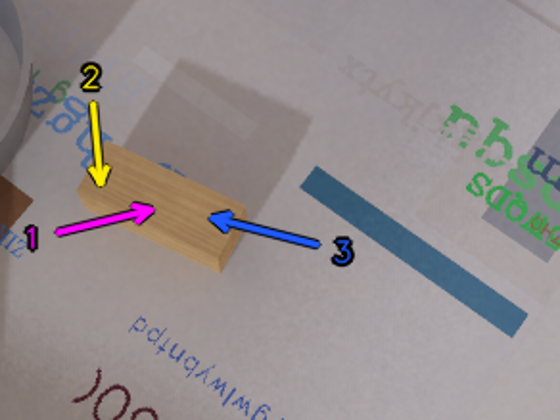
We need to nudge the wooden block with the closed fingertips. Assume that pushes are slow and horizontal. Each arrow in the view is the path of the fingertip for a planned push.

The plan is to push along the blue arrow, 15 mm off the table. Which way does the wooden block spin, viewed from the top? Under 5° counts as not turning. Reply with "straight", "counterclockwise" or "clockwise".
straight
